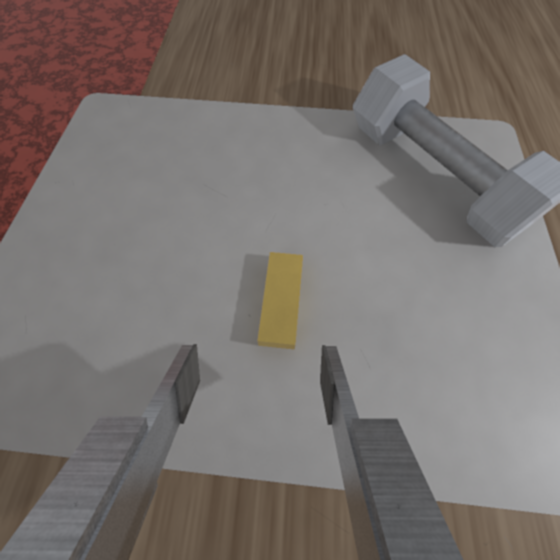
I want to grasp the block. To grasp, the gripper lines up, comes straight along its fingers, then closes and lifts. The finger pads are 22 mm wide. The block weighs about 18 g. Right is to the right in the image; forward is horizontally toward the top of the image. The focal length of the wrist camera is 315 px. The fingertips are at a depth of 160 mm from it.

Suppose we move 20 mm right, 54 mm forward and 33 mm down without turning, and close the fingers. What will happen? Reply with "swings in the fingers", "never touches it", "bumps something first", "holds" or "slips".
holds

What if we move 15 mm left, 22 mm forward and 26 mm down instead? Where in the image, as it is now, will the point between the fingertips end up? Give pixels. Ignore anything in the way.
[238, 334]

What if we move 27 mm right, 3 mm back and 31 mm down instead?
[308, 379]
